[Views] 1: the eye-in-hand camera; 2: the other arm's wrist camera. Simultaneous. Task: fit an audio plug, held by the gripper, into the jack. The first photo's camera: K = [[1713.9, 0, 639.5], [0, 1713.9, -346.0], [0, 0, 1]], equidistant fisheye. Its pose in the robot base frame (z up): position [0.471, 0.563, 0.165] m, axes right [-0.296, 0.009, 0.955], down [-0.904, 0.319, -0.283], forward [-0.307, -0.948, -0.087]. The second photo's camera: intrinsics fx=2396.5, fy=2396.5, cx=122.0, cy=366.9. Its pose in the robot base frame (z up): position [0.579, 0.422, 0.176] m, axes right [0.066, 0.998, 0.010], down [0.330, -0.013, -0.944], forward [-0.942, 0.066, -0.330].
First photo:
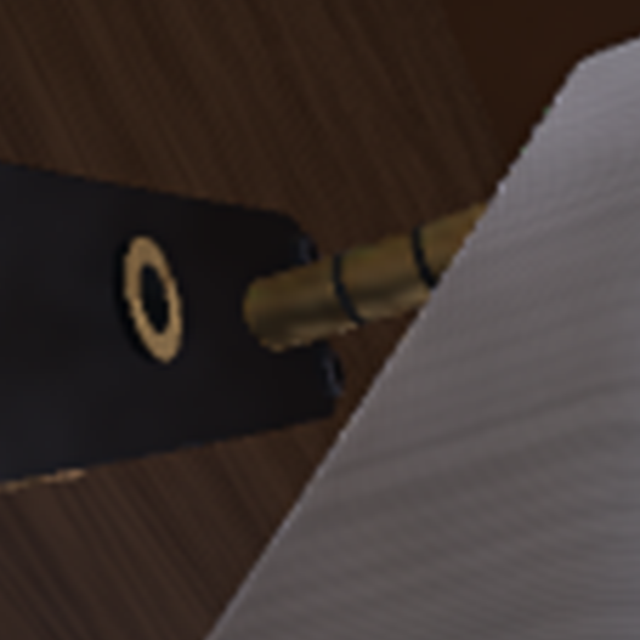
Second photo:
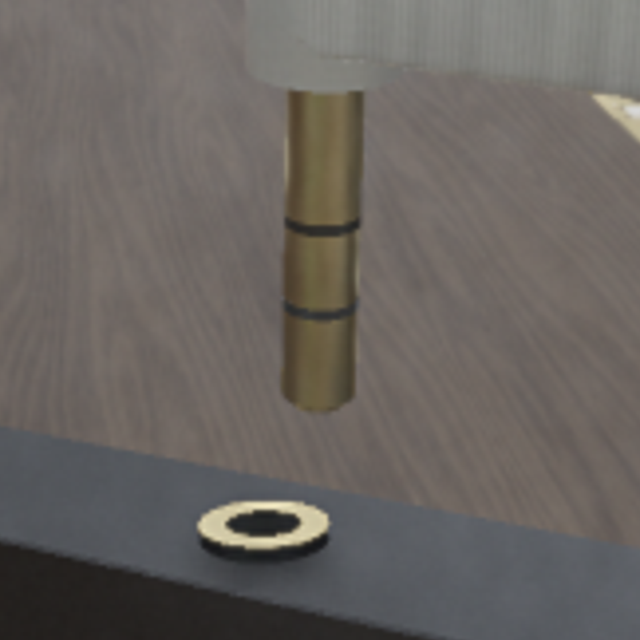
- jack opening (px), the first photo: (153, 298)
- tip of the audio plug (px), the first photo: (257, 319)
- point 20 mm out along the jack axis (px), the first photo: (363, 257)
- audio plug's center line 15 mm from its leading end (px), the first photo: (412, 268)
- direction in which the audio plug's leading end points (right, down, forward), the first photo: [-0.92, 0.39, 0.09]
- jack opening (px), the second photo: (263, 523)
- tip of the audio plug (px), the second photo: (318, 401)
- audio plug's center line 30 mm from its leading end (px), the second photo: (326, 66)
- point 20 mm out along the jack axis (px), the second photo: (256, 300)
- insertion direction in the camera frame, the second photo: [0.05, 0.96, 0.29]
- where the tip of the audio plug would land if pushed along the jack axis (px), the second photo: (320, 517)
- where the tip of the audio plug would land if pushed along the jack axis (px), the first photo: (146, 339)

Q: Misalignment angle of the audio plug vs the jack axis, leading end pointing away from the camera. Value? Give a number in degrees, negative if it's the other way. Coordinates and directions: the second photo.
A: 9

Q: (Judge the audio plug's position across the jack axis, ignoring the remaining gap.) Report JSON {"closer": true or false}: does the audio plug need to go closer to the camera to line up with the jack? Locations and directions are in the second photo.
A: {"closer": true}

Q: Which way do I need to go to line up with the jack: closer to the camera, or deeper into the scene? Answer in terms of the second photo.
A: Closer to the camera.

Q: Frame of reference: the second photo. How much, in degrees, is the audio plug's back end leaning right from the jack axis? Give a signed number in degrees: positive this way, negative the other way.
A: 2

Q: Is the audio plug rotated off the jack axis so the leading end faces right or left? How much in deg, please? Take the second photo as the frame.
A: left, 2 degrees

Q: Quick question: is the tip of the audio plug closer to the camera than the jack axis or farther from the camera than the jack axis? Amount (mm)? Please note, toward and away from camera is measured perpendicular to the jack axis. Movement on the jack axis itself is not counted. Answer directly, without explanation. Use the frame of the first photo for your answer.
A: closer, 3.7 mm
